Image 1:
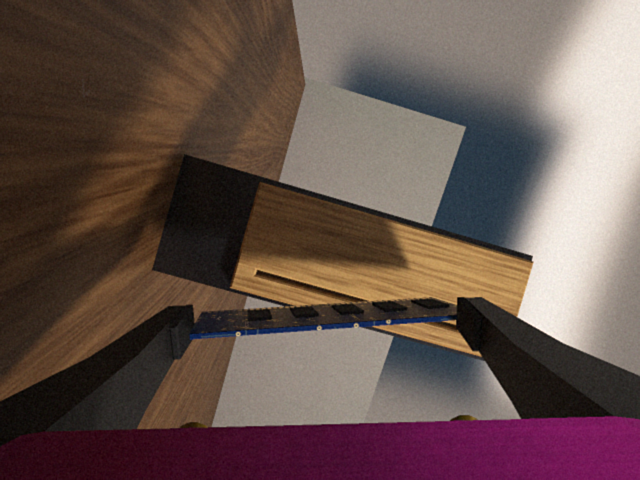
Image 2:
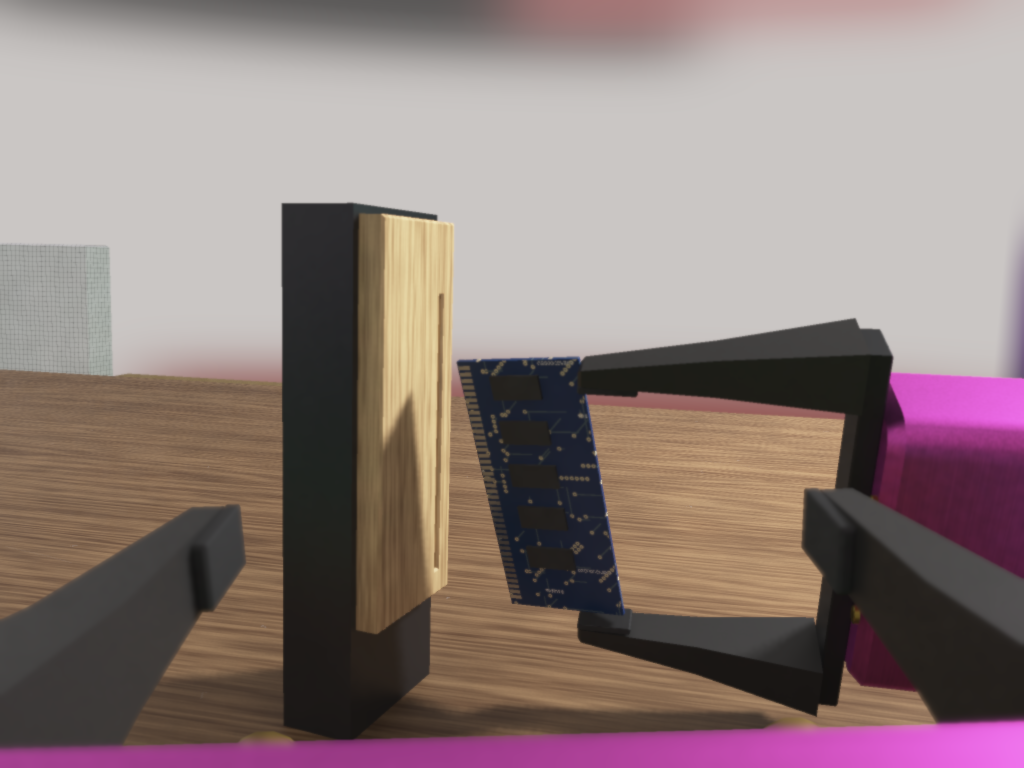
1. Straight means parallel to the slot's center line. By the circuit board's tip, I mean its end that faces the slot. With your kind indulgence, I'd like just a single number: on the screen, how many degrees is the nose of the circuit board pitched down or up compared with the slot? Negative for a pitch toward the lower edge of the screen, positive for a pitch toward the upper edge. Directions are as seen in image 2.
-4°
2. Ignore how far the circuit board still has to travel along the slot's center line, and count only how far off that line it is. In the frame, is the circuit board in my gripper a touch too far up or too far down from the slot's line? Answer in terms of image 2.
down
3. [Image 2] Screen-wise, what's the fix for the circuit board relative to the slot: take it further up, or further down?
Take it further up on the screen.
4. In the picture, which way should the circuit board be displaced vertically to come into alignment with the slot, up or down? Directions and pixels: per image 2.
Up
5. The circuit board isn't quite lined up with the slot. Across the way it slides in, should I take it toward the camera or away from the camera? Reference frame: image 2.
toward
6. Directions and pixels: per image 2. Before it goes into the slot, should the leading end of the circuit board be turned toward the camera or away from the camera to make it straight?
toward
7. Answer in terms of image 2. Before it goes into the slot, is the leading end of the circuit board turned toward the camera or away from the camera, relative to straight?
away
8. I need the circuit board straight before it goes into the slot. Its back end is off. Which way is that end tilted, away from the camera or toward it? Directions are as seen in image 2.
Toward the camera.
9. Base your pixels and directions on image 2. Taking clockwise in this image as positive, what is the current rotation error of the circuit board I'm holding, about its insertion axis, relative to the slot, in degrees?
-18°
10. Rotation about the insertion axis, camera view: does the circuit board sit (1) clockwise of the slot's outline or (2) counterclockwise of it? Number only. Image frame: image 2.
2
